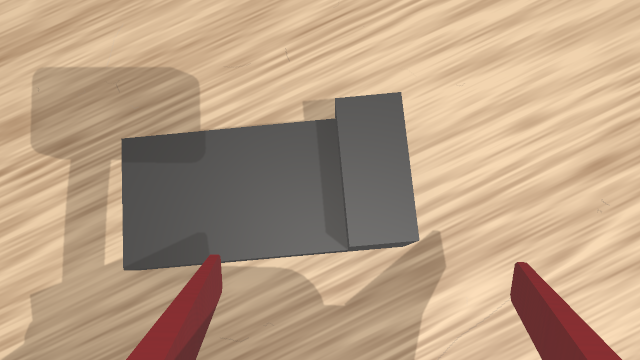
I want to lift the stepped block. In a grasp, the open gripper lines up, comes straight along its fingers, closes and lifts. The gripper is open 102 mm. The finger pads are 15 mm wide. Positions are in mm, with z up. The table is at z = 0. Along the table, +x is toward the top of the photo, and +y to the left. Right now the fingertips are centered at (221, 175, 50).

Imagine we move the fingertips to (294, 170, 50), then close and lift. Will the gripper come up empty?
Yes

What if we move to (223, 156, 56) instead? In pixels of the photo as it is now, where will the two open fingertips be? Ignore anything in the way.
(272, 267) and (574, 275)

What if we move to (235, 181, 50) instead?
(203, 234) and (490, 241)
